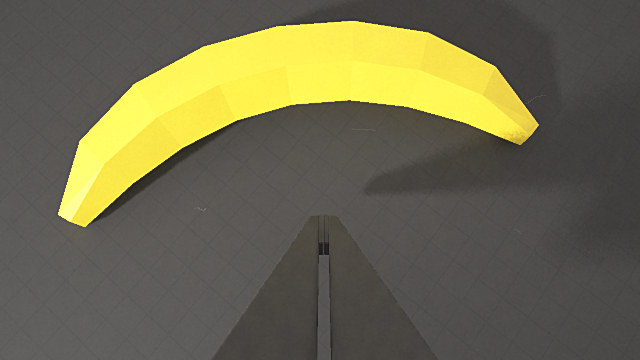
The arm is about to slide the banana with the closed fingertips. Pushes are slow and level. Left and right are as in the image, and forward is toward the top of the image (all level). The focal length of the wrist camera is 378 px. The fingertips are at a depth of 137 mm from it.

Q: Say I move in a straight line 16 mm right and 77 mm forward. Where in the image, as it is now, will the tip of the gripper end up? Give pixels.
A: [362, 33]

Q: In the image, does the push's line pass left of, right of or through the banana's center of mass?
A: Right of it

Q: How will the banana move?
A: It slides, and turns counterclockwise by about 20° (seen from above).
